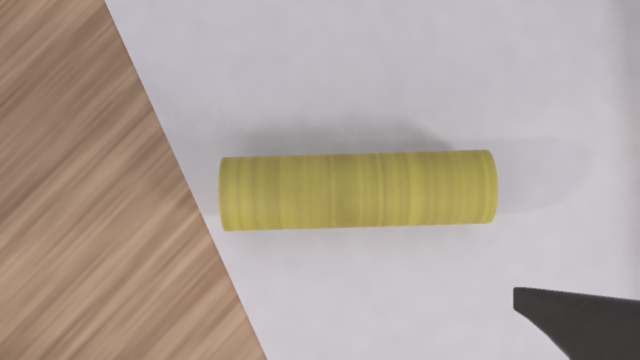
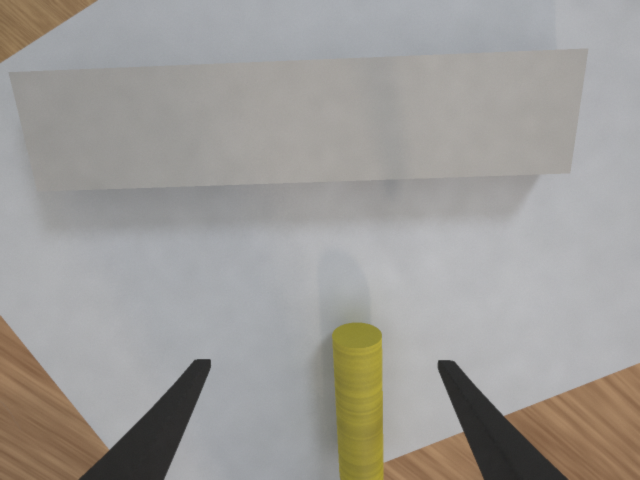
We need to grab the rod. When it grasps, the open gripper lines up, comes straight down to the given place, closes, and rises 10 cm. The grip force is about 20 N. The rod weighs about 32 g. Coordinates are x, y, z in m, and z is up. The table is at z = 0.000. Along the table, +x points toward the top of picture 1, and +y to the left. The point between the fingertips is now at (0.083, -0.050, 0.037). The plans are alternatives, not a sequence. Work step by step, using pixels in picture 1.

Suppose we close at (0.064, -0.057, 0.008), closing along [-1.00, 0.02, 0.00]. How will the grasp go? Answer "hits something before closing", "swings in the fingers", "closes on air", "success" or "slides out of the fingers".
Open fingertips: (512, 344) and (507, 62)
Their height above the table: 0.008 m
Way in: clear.
Between the pads: nothing. They close 0.006 m to the side of it.
Answer: closes on air

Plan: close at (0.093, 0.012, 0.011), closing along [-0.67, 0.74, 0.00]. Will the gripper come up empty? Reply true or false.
Open fingertips: (187, 204) and (398, 18)
Their height above the table: 0.011 m
Way in: clear.
The fingers overlap it by 0.011 m from their tips.
They only catch its edge, so the first finger pushes it aside.
Answer: true

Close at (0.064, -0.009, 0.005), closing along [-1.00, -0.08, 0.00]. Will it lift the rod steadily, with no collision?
Open fingertips: (348, 66) and (374, 343)
Their height above the table: 0.005 m
Way in: clear.
The fingers overlap it by 0.019 m from their tips.
Width at the pads: 0.023 m
Once gripped, the pads press on it head-on.
Weight: about 32 g
Center of mass: (355, 190), 0.002 m horizontally from the middle of where it's gripped
The pads can hold that.
Answer: Yes.

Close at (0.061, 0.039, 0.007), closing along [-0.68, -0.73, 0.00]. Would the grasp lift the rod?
Open fingertips: (112, 115) and (315, 308)
Their height above the table: 0.007 m
Way in: clear.
The fingers overlap it by 0.015 m from their tips.
They only catch its edge, so the first finger pushes it aside.
Answer: No
